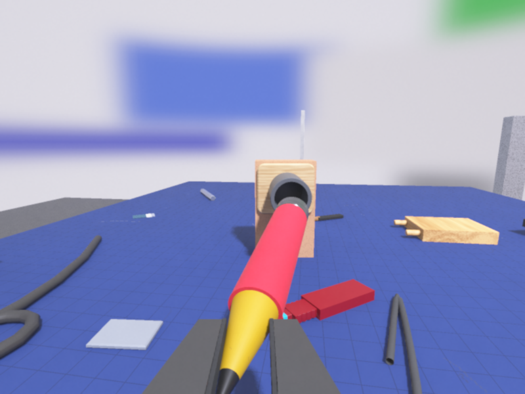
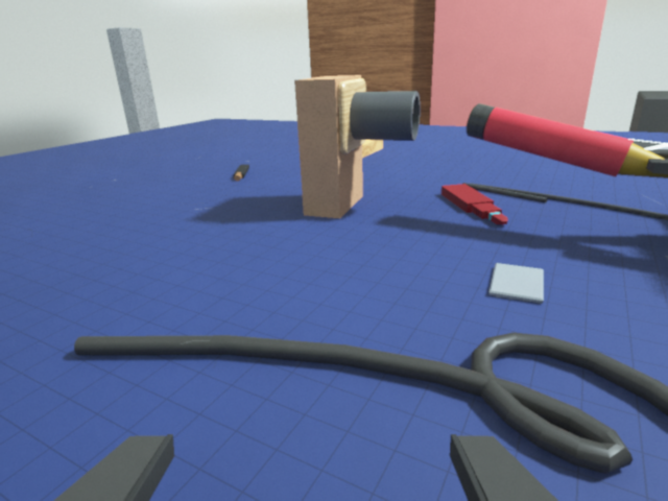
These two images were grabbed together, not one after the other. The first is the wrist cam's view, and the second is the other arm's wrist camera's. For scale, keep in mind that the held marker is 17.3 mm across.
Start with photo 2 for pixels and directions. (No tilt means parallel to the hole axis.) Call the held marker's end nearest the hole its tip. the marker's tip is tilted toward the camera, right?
no
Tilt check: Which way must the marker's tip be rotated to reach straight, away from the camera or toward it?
The tip must be rotated 14° toward the camera.
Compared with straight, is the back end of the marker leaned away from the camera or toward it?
Toward the camera
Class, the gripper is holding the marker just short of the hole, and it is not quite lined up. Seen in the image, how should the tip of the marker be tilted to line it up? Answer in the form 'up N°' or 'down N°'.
down 13°
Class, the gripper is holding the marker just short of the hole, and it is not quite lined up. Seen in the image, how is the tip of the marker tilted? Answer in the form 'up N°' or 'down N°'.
up 13°
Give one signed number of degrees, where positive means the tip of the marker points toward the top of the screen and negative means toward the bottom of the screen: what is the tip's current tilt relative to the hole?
13
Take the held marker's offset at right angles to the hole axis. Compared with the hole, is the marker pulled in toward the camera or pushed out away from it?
Pulled in
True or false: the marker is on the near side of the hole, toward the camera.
True
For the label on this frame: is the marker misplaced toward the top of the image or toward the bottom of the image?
Bottom
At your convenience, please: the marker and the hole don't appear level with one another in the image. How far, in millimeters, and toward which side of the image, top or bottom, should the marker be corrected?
Toward the top, 1.5 mm
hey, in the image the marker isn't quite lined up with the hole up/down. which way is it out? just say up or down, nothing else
down
